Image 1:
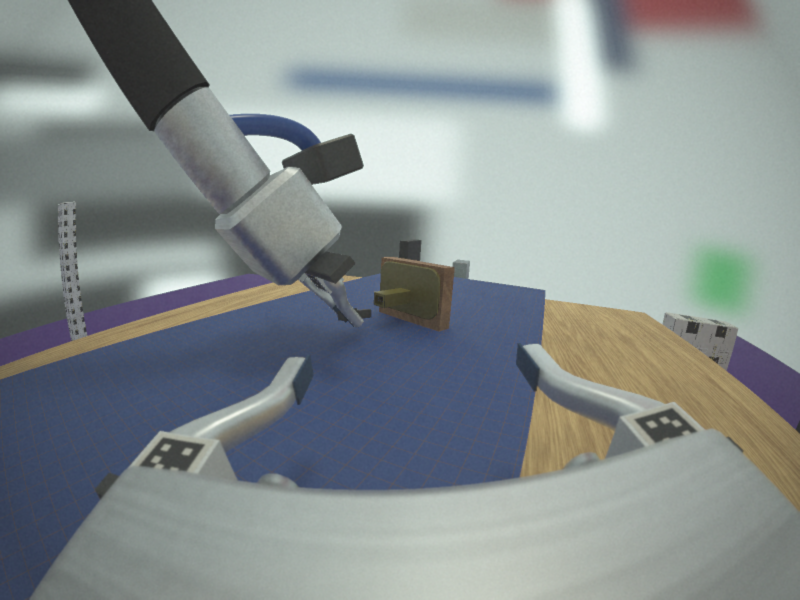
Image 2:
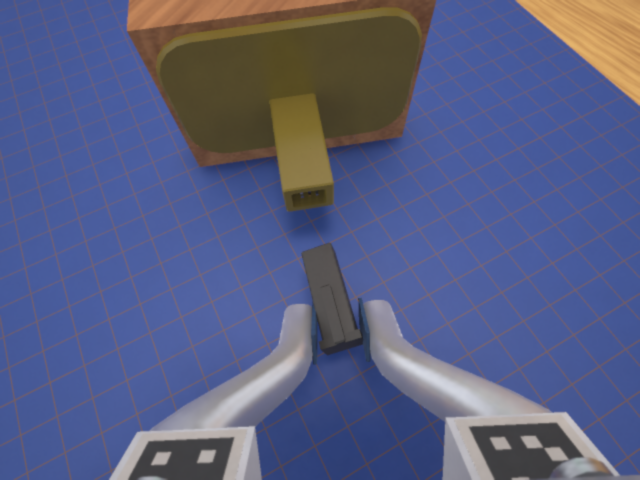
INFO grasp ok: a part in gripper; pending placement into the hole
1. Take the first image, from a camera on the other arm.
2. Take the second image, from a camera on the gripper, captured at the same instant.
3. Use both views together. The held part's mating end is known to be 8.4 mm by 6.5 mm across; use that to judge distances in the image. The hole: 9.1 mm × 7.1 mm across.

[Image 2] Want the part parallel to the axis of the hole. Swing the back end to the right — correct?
No

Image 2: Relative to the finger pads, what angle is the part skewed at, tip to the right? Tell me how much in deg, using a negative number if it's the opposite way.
-11

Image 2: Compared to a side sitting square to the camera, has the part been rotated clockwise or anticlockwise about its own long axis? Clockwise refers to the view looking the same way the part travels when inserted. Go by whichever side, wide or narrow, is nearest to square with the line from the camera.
Anticlockwise

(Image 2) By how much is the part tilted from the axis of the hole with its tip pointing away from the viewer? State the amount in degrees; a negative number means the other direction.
+6

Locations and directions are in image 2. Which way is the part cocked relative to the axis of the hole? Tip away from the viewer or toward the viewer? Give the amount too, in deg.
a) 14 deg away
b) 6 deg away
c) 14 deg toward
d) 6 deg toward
b

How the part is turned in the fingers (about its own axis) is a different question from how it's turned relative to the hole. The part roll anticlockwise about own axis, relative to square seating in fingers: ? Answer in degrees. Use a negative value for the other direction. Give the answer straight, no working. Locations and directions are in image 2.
+12

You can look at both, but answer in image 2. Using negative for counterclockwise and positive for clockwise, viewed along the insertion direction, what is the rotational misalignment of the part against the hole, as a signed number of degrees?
-12°

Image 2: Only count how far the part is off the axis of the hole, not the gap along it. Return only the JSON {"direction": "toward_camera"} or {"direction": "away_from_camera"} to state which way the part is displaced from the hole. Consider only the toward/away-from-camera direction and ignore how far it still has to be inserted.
{"direction": "away_from_camera"}

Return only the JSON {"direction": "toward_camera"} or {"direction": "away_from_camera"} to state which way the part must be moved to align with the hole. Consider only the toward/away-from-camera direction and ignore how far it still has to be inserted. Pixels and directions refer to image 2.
{"direction": "toward_camera"}
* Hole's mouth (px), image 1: (378, 300)
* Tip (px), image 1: (367, 313)
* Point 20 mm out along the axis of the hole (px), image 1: (359, 303)
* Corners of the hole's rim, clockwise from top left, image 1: (375, 294), (383, 296), (382, 305), (374, 303)
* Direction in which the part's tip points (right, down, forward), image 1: [0.63, -0.04, 0.77]
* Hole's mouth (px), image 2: (309, 198)
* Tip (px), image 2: (318, 251)
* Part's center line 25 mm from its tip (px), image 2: (342, 340)
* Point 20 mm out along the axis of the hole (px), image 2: (321, 269)
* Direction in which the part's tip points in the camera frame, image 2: [-0.23, -0.84, 0.50]
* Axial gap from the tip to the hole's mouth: 11 mm
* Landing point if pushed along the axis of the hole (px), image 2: (311, 215)
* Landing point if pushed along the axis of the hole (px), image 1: (378, 311)
